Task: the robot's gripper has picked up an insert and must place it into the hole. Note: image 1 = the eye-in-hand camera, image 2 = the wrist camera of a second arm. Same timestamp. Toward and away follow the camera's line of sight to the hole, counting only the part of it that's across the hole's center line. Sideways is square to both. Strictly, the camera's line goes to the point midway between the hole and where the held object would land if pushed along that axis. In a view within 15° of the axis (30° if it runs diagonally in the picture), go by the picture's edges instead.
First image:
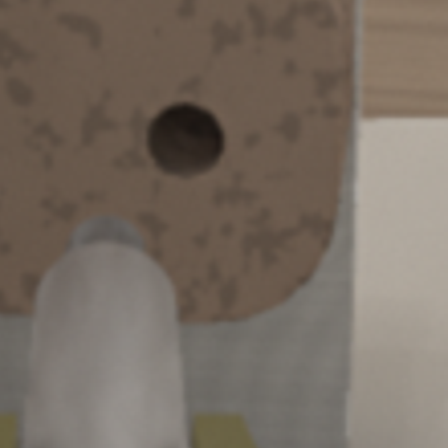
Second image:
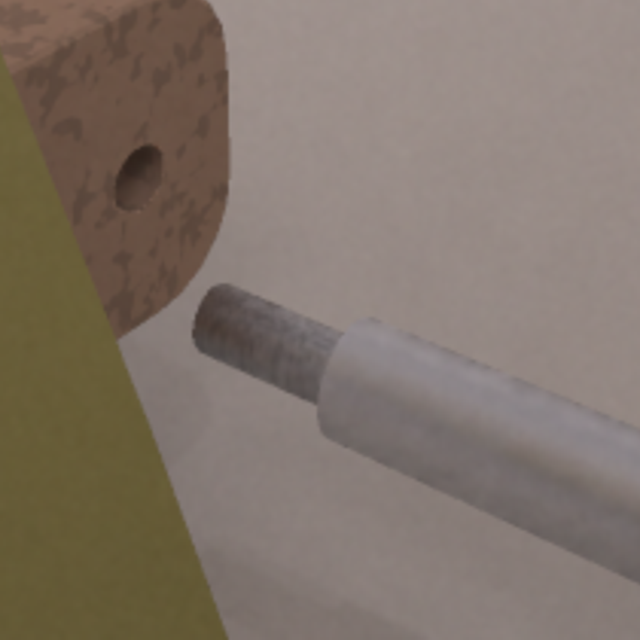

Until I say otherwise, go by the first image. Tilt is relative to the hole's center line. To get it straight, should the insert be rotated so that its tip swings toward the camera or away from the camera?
Toward the camera

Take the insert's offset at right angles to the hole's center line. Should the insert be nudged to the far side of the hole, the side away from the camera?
No

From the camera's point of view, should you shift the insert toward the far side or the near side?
The near side
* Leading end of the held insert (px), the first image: (105, 252)
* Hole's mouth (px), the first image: (185, 141)
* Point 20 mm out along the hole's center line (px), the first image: (157, 215)
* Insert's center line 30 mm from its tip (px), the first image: (105, 400)
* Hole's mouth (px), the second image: (140, 179)
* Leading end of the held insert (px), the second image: (212, 317)
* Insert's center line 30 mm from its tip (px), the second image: (557, 469)
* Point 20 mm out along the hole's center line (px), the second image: (323, 275)
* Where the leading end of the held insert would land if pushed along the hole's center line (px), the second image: (104, 255)
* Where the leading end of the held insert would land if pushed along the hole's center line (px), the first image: (125, 205)

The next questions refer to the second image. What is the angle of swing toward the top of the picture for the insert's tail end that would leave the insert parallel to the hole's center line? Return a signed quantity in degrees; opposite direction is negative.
-5
